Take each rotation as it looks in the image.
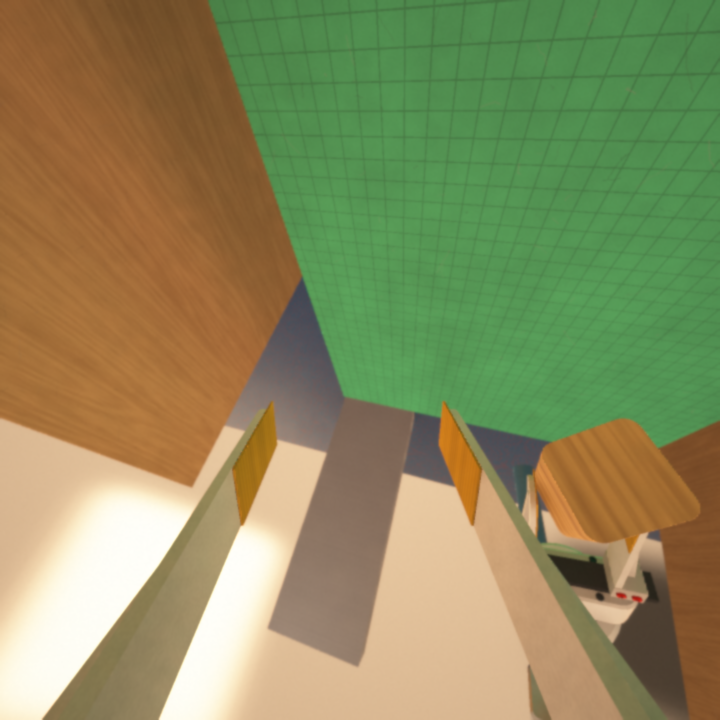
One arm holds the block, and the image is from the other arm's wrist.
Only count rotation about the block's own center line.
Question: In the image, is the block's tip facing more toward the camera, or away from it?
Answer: toward
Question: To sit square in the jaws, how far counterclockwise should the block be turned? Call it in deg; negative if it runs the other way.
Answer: -24
